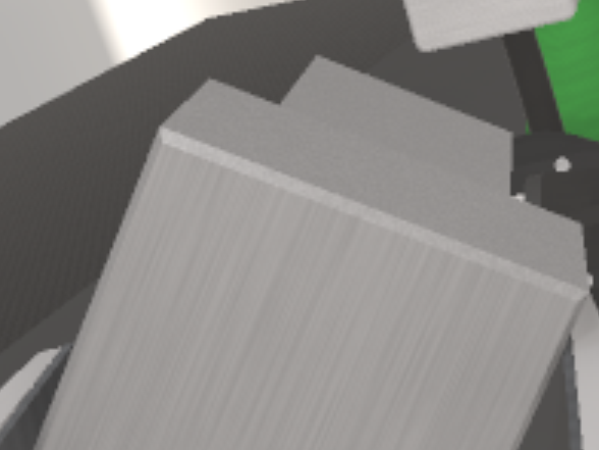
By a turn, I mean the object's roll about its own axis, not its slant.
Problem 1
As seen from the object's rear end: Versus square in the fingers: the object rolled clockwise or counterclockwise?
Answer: Clockwise
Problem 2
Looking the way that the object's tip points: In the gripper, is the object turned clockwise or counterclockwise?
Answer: Clockwise
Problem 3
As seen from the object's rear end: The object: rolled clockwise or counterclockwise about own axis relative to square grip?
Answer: Clockwise
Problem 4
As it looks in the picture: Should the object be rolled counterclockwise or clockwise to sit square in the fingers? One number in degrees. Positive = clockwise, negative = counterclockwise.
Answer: -29
